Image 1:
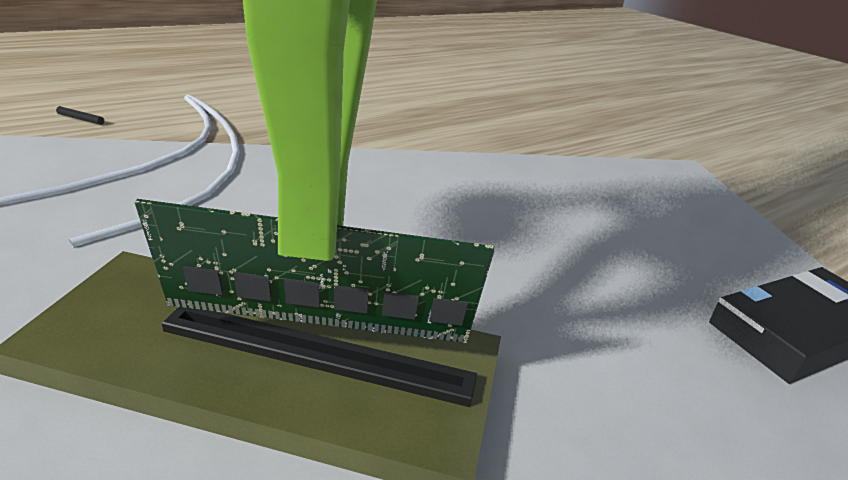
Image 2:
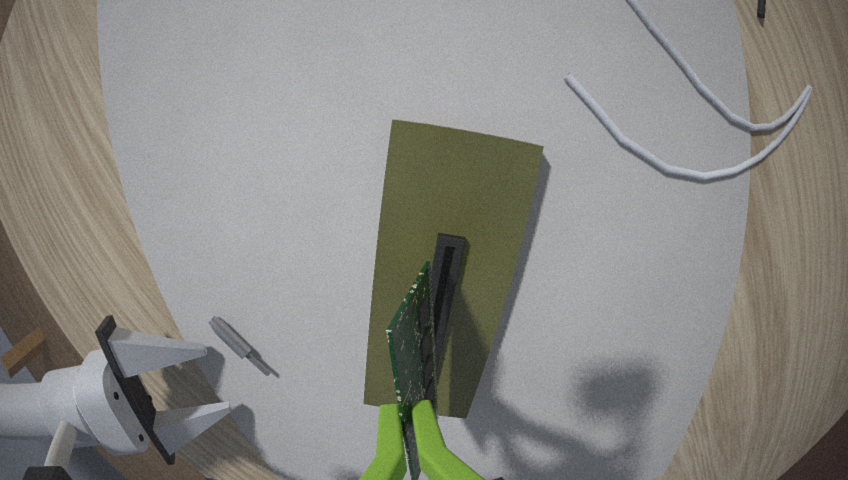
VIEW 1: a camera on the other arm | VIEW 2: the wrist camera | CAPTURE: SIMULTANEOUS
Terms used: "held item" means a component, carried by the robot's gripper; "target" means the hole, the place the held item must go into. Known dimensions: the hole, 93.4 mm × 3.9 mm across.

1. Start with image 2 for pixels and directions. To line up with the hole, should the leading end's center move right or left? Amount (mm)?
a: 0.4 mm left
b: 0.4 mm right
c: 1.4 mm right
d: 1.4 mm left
d
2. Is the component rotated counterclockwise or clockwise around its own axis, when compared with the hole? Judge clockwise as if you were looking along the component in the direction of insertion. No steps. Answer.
counterclockwise
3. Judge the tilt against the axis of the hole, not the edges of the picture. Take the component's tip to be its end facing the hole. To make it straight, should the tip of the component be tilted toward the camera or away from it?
The tip should be tilted 3.7° away from the camera.
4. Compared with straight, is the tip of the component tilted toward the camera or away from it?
The tip is tilted 3.7° toward the camera.
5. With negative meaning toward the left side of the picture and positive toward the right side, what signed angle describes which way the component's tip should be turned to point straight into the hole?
-12.1°
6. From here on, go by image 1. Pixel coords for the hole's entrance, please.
[316, 346]
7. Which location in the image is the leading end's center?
[319, 322]
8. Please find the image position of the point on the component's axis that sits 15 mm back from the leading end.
[318, 291]
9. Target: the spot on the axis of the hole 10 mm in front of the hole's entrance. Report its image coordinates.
[315, 322]
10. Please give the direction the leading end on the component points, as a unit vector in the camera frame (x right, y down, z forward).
[-0.12, 0.70, 0.70]
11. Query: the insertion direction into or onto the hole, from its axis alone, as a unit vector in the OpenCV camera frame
[-0.08, 0.84, 0.53]
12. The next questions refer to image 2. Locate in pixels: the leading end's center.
[433, 354]
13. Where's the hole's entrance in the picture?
[431, 341]
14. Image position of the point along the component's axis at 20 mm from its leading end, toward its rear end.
[421, 387]
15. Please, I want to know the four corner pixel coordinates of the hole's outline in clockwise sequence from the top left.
[445, 246], [455, 247], [420, 408], [413, 407]
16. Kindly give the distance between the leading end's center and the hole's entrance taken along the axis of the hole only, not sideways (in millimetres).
8.7
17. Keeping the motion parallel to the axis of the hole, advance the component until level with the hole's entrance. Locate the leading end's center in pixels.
[434, 342]
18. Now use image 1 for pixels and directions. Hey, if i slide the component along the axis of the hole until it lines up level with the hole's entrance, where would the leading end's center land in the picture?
[319, 344]
